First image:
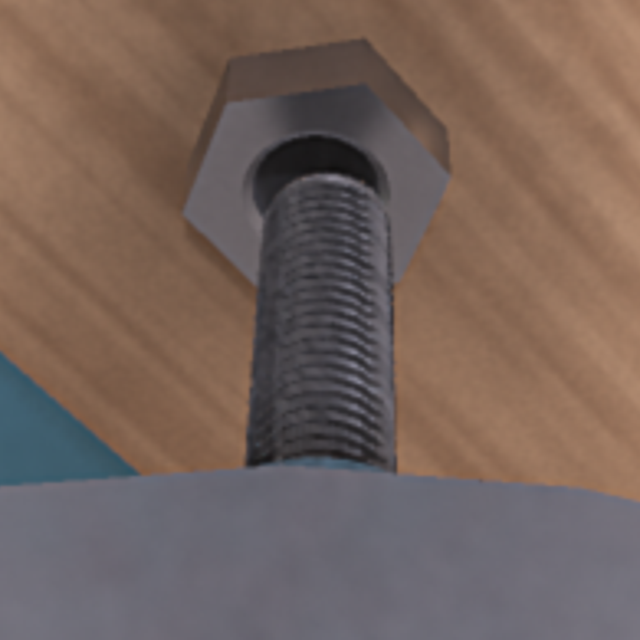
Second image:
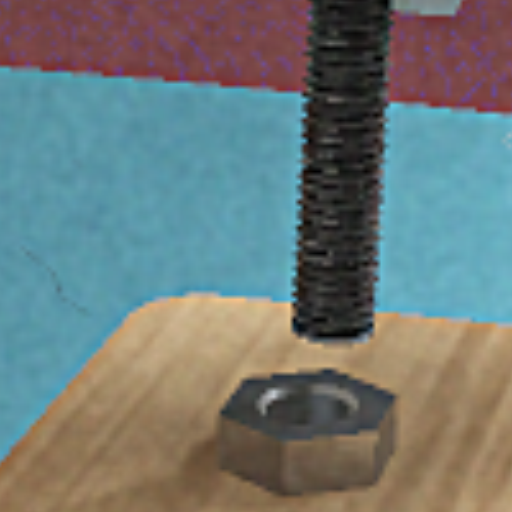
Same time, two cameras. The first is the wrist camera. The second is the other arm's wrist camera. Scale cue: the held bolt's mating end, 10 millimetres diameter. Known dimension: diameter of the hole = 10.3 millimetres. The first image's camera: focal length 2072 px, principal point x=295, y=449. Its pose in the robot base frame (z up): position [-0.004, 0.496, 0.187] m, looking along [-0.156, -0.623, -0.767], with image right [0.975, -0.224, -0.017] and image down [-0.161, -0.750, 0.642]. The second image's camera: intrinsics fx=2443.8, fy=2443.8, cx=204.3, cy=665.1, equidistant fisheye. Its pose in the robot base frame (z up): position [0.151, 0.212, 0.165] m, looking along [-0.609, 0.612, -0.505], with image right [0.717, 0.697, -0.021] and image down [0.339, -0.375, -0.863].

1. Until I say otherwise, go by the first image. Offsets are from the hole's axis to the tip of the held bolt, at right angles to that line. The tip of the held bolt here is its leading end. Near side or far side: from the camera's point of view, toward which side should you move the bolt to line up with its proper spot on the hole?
Far side

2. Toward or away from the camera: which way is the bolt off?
Toward the camera

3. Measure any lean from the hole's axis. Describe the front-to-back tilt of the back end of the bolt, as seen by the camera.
Leaning toward the camera

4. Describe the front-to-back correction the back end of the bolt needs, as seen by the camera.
Leaning away from the camera

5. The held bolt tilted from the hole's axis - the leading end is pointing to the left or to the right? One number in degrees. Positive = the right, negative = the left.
0.5
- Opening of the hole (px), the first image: x=315, y=195
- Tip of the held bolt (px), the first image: x=326, y=227
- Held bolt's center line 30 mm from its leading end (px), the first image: x=321, y=459
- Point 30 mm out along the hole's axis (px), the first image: x=311, y=433
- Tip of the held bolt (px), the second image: x=332, y=332
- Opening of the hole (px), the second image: x=308, y=404
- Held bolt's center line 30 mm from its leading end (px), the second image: x=346, y=83
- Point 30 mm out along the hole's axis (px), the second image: x=307, y=163
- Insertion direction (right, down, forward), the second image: [0.02, 0.86, 0.50]
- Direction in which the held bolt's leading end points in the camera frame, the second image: [-0.04, 0.89, 0.46]
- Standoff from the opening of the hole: 8.8 mm
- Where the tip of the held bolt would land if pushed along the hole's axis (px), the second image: x=332, y=401
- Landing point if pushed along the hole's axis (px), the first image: x=327, y=165
